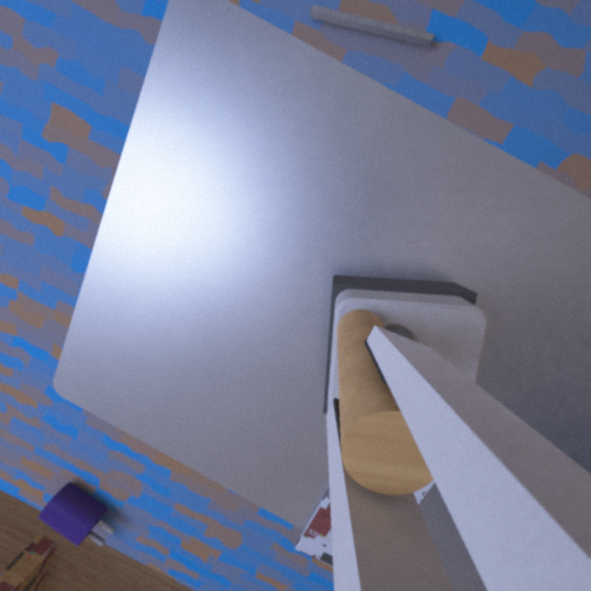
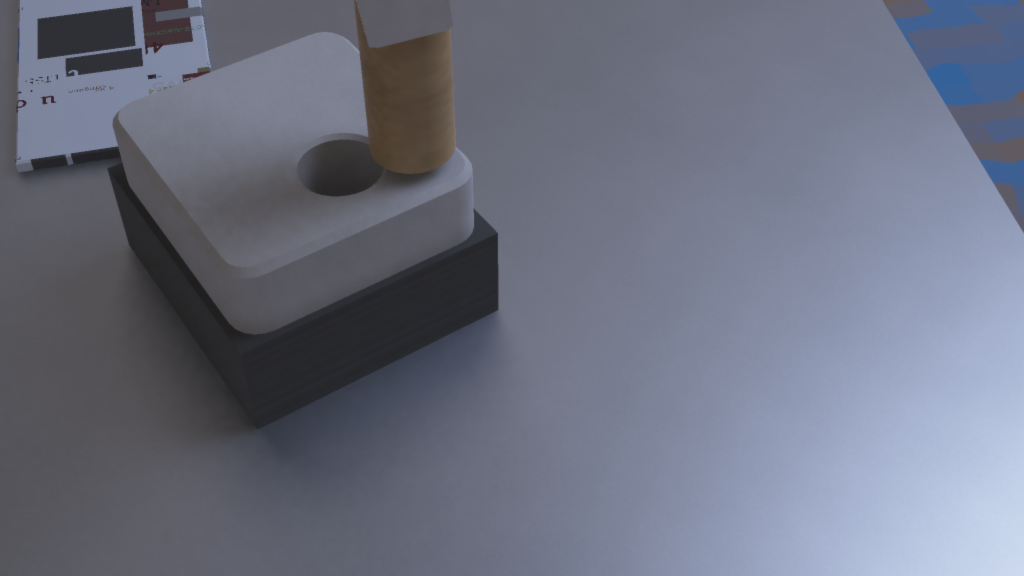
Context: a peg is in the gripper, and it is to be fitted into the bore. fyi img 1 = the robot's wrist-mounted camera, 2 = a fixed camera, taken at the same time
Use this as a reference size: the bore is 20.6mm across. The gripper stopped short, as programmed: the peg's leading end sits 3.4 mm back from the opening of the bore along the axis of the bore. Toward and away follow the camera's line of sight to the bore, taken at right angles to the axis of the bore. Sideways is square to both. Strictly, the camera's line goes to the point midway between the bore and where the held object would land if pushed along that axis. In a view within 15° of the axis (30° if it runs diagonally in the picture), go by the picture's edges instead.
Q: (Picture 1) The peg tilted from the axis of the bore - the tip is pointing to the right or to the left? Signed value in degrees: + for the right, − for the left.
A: 0
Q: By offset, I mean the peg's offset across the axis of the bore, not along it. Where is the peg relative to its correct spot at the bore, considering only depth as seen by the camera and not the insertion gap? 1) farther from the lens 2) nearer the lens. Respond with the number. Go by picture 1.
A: 2
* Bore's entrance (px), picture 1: (393, 346)
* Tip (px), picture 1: (360, 331)
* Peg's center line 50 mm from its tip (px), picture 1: (376, 396)
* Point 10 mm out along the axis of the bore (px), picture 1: (397, 356)
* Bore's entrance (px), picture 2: (340, 163)
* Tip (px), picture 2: (412, 145)
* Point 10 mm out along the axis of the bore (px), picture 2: (336, 130)
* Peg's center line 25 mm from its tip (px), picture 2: (406, 58)
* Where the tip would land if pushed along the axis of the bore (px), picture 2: (413, 156)
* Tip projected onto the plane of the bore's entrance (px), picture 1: (359, 328)
